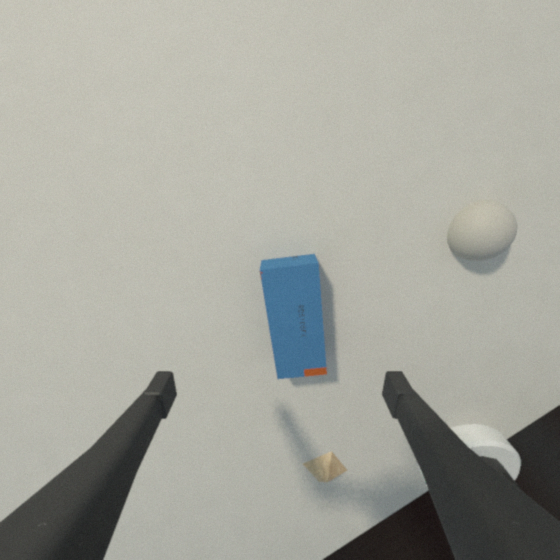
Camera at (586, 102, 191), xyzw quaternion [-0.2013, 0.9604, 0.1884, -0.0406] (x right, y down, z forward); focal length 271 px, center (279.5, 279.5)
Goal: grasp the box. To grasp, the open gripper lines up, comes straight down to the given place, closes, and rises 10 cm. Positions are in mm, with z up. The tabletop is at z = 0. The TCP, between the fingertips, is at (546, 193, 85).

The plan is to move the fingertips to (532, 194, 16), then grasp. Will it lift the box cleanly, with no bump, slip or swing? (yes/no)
yes
